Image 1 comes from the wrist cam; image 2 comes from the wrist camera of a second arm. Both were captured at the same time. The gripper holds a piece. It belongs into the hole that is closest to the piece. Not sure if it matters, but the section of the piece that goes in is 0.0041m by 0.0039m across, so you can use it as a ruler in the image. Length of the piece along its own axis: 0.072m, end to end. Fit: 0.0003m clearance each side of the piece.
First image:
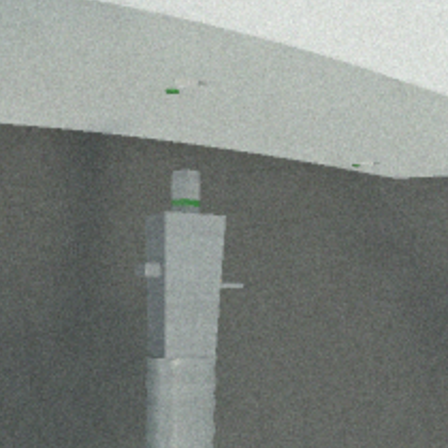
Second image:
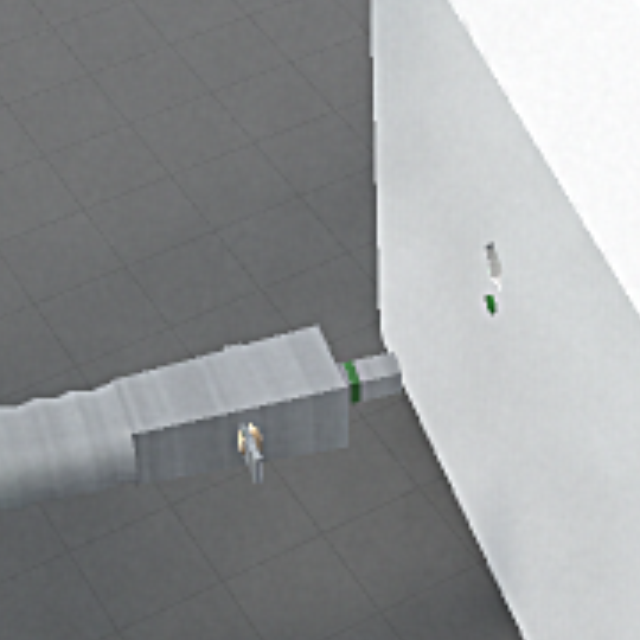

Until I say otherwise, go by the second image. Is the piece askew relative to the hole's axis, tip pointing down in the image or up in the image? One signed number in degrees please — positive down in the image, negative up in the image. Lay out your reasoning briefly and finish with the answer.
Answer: Tip at (396, 371)
30 mm back along its center line: (98, 438)
If it were straight, that would be at (99, 449)
The difference has a component of 11.0 px up in the image
At about 10.5 px/mm, that's 11.0 / 10.5 = 1.0 mm
Its tail end leans asin(1.0 / 30) = 2° that way, so its tip points down in the image
=> 2
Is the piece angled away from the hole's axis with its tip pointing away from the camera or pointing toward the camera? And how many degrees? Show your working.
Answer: If it were straight, the piece would be seen about 78° from end-on
It's seen about 75° from end-on
Its tail end leans 78 - 75 = 3° toward the camera, so its tip points away from the camera
=> away, 3°
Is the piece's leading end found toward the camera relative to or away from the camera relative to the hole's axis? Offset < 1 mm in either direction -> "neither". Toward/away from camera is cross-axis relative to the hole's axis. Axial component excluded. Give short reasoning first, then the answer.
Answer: The second image: tip at (396, 371), hole at (494, 265)
The first image: tip at (185, 171), hole at (190, 83)
Let g be the gap along the axis, d the offset away from the second image's camera, and s the offset downward in the second image
s ≈ 7.7 mm
In the second image it looks 11.9 mm out along the axis: 0.96 g + 0.27 d - 0.01 s = 11.9
In the first image it looks 0.0 mm across the axis (right is positive): -0.95 d + 0.32 s = 0.0
Solving: g = 11.7 mm, d = 2.6 mm
=> away
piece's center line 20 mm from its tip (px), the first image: (182, 305)
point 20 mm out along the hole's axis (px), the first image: (182, 225)
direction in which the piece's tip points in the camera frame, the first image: [0.02, -0.99, -0.10]
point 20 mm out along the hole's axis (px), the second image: (300, 314)
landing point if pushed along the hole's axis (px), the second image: (506, 342)
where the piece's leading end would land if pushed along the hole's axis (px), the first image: (189, 96)
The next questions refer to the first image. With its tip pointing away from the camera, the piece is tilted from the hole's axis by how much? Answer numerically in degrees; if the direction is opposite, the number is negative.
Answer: 3
